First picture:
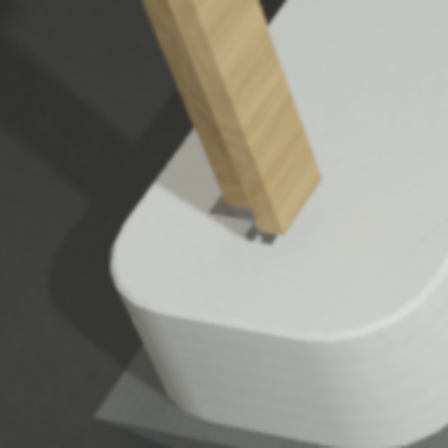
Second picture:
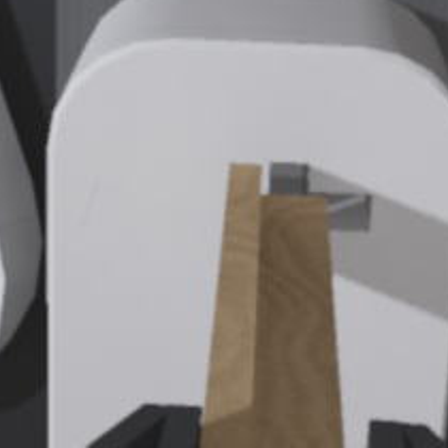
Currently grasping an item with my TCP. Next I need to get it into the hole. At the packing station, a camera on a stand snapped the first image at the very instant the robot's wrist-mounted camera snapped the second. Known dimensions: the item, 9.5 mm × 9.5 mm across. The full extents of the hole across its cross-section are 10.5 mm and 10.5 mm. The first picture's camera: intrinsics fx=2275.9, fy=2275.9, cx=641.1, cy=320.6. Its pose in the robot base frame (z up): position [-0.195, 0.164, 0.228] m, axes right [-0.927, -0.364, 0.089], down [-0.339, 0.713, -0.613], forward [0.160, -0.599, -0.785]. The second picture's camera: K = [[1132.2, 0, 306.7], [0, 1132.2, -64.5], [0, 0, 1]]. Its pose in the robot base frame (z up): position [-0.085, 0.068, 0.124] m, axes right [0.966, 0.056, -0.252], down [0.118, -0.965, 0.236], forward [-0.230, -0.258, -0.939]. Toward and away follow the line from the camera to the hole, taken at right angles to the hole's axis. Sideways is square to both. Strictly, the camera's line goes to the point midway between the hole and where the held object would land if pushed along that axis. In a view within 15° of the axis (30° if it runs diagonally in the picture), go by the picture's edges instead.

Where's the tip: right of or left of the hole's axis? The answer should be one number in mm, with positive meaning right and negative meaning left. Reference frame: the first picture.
1.8

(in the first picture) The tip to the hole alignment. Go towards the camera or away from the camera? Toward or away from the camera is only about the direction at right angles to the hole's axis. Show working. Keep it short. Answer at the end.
The first picture: tip at (269, 204), hole at (254, 207)
The second picture: tip at (276, 206), hole at (319, 211)
Let g be the gap along the axis, d the offset away from the first picture's camera, and s the offset to the right in the first picture
s ≈ 1.8 mm
In the first picture it looks -0.3 mm out along the axis: 0.77 g + 0.64 d = -0.3
In the second picture it looks -4.1 mm across the axis (right is positive): 0.59 d - 0.81 s = -4.1
Solving: g = 3.3 mm, d = -4.5 mm
=> away

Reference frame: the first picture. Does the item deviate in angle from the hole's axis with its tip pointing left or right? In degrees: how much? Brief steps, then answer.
Tip at (269, 204)
20 mm back along its center line: (217, 72)
If it were straight, that would be at (217, 72)
The difference has a component of 0.0 px left
At about 9.32 px/mm, that's 0.0 / 9.32 = 0.0 mm
Its rear end leans asin(0.0 / 20) = 0° that way
=> 0 degrees
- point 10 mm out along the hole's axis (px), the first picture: (229, 144)
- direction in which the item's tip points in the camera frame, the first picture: [0.16, 0.68, 0.71]
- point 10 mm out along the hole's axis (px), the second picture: (322, 264)
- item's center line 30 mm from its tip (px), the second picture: (273, 412)
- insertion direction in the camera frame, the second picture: [-0.02, -0.26, 0.97]
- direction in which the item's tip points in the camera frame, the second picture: [-0.02, -0.26, 0.97]
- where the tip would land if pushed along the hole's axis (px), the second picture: (276, 189)
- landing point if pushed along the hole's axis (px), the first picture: (277, 225)

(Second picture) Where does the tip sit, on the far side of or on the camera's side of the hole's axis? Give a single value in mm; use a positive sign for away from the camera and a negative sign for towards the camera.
-2.5

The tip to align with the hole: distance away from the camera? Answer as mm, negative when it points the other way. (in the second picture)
2.5
